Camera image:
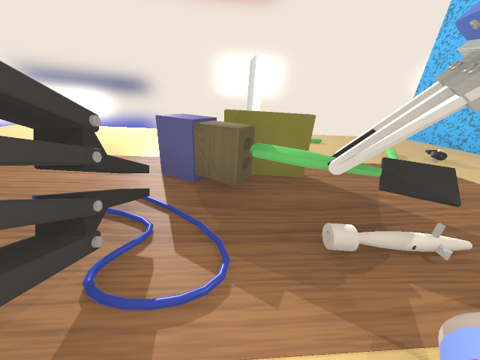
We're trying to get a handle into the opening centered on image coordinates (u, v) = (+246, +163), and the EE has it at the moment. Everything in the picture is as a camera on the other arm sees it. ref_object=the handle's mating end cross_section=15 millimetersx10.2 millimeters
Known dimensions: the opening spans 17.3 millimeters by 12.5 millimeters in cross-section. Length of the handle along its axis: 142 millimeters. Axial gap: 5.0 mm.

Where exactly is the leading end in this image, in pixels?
(252, 149)

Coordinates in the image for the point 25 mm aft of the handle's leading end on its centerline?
(277, 153)

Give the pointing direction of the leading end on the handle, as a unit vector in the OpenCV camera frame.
[-0.87, -0.24, 0.43]

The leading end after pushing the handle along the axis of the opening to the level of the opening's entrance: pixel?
(247, 148)

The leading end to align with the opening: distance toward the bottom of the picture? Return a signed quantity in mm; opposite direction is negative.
14.3

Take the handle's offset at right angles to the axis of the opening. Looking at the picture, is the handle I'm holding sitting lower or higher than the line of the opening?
higher

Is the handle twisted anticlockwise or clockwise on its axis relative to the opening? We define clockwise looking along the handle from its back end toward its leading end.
anticlockwise

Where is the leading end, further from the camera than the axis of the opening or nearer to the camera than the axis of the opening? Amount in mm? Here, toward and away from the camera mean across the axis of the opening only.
Can't tell exactly from this view: somewhere between 13.0 mm nearer and 2.0 mm nearer. A closer look or another angle would help.

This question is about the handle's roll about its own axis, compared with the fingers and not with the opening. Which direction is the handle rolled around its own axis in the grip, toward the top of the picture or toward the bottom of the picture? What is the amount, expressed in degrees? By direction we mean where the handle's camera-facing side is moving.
Hard to tell from this view: somewhere between 0° and 29° down. A closer look or another angle would help.

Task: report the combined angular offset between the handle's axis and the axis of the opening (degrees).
0
